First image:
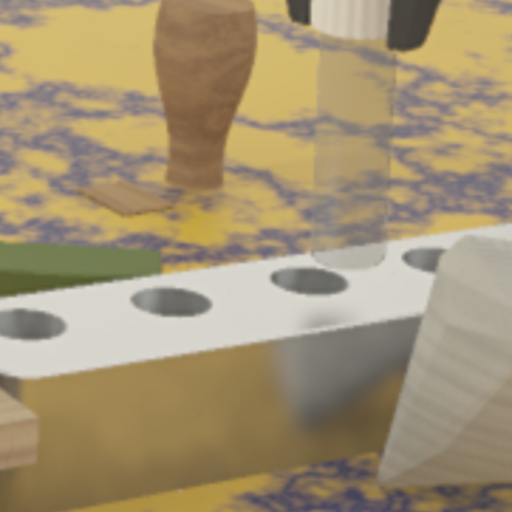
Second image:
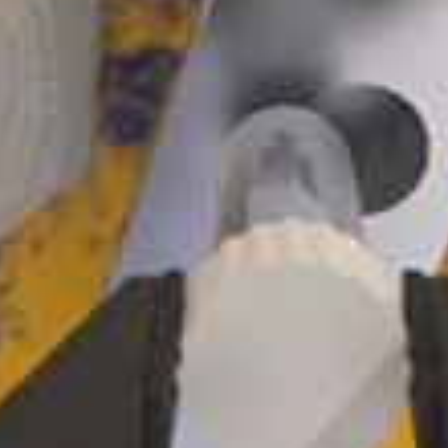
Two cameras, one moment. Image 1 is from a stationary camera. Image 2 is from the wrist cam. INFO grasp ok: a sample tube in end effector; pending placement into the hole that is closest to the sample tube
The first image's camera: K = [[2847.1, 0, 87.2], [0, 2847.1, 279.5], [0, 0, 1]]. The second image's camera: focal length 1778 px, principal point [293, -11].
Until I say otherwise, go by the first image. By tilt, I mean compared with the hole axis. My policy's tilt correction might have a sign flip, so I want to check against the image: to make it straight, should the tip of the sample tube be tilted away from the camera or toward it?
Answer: The tip should be tilted toward the camera.
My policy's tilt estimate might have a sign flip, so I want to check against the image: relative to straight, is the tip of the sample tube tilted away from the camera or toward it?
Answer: The tip is tilted away from the camera.
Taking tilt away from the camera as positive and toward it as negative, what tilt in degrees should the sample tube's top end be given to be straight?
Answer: +2°
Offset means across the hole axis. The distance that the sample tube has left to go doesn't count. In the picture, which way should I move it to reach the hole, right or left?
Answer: left
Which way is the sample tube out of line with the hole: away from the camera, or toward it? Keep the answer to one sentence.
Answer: It is out of line toward the camera.
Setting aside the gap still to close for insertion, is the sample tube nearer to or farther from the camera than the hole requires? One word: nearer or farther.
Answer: nearer
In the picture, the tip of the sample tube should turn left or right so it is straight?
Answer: left
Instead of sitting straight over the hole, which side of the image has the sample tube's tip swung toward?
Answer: Right
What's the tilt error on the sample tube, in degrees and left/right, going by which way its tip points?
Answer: 3° right
